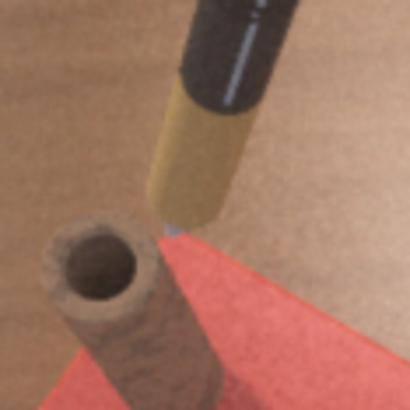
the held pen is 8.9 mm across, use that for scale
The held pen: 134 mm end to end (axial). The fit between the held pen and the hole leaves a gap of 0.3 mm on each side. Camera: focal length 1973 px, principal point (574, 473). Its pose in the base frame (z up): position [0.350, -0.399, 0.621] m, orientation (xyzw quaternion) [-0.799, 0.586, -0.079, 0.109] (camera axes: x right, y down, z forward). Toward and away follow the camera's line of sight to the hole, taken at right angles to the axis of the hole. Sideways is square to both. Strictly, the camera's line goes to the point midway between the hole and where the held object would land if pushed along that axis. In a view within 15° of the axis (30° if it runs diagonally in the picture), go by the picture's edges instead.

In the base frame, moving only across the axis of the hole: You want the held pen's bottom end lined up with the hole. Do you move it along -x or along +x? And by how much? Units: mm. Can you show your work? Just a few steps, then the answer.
Move right ≈ -9.7 mm, along [0.75, -0.67, 0.00]
Move to the far side ≈ 9.7 mm, along [0.67, 0.75, 0.00]
x: -9.7 × 0.75 + 9.7 × 0.67 = -0.8 mm
Final answer: -x, 0.8 mm
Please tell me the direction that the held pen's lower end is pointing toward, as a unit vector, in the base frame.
[-0.10, 0.29, -0.95]
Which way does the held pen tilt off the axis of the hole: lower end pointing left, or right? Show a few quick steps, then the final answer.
Lower end at (172, 234)
50 mm back along its center line: (234, 43)
If it were straight, that would be at (70, 36)
The difference has a component of 139.6 px right
At about 10.3 px/mm, that's 139.6 / 10.3 = 13.6 mm
Its back end leans asin(13.6 / 50) = 16° that way, so its lower end points left
Final answer: Left
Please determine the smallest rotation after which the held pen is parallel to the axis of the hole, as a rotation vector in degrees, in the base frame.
[-17, -6, 0]
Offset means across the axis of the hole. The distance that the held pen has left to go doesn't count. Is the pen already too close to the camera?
Yes
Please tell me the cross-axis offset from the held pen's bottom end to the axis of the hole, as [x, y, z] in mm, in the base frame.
[-0.8, 13.7, 0.0]
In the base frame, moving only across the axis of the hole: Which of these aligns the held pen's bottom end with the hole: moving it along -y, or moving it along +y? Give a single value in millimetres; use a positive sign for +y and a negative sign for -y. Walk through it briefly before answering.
Move right ≈ -9.7 mm, along [0.75, -0.67, 0.00]
Move to the far side ≈ 9.7 mm, along [0.67, 0.75, 0.00]
y: -9.7 × -0.67 + 9.7 × 0.75 = 13.8 mm
Final answer: 13.8
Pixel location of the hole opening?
(99, 265)
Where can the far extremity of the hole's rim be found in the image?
(83, 236)
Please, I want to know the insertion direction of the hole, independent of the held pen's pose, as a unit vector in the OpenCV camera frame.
[0.00, 0.27, 0.96]
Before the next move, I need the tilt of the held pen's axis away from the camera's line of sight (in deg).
23°
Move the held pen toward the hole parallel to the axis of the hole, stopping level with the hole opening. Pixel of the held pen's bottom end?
(200, 289)
